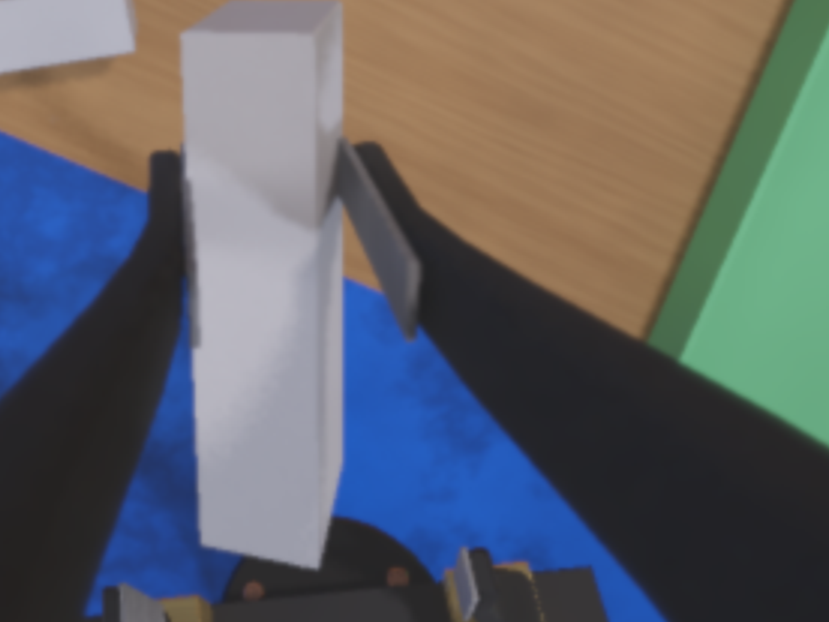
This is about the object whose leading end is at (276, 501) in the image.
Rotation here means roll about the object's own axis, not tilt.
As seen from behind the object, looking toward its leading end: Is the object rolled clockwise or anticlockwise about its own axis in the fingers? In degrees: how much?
clockwise, 18°
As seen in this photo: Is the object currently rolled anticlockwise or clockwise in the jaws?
clockwise
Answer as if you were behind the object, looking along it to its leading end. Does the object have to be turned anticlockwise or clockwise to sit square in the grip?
anticlockwise
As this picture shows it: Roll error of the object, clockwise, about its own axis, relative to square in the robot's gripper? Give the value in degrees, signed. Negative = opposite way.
18
